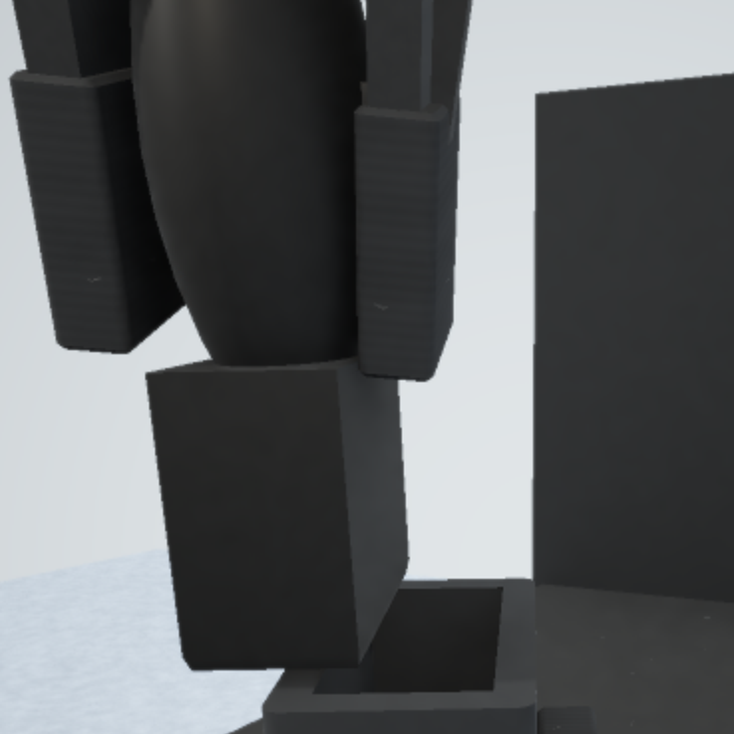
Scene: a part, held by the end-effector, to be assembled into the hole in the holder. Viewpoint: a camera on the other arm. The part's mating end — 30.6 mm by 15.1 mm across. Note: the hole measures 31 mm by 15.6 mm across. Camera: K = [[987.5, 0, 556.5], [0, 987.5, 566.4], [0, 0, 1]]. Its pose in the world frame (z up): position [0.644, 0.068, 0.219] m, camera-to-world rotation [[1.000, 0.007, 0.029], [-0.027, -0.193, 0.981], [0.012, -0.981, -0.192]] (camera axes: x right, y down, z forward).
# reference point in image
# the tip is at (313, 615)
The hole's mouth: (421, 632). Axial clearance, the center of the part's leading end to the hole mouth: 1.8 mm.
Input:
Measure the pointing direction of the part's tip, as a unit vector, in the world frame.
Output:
[0.03, 0.08, -1.00]

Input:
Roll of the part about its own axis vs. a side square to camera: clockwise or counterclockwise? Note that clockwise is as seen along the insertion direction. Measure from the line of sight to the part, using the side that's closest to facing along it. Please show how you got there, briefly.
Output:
Across its tip, its midline runs from (242, 617) to (385, 614)
Square to the camera, that would run from (239, 622) to (385, 608)
So it's rolled about 15° clockwise
Answer: clockwise

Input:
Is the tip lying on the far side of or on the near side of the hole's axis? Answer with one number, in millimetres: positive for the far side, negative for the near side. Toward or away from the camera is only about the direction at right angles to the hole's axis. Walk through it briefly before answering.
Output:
Tip at (313, 615), hole at (421, 632)
Gap along the axis ≈ 1.8 mm
Pushed straight in, it lands at (315, 632)
Its miss has a component of 8.3 px to the far side
Scale that way ≈ 3.21 px/mm
Offset = 8.3 / 3.21 = 2.6 mm
Answer: +2.6

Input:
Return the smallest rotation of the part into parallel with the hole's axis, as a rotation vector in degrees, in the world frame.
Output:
[0, 0, 0]

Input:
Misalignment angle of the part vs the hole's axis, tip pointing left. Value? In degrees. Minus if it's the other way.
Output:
-1

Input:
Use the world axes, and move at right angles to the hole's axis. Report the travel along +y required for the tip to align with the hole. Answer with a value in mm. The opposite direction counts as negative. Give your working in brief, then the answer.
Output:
Move right ≈ 10.5 mm, along [0.98, 0.17, 0.04]
Move to the far side ≈ -2.6 mm, along [-0.18, 0.98, 0.07]
y: 10.5 × 0.17 + -2.6 × 0.98 = -0.8 mm
Answer: -0.8

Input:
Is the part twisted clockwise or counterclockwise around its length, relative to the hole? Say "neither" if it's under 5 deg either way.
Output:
neither

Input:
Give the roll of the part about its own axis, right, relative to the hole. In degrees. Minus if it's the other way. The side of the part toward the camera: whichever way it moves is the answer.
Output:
-1

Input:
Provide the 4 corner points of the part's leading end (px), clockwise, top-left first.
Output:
(281, 576), (406, 573), (357, 668), (191, 671)

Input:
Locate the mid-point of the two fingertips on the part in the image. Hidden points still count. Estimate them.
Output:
(270, 336)

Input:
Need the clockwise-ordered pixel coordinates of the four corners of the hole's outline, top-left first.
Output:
(368, 589), (503, 587), (493, 691), (311, 694)

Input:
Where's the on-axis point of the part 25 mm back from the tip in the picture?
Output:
(291, 363)

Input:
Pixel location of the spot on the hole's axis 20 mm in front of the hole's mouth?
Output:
(411, 434)

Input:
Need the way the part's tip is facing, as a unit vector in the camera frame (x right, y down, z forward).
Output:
[0.02, 0.96, 0.27]

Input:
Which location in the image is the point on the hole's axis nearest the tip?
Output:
(421, 616)
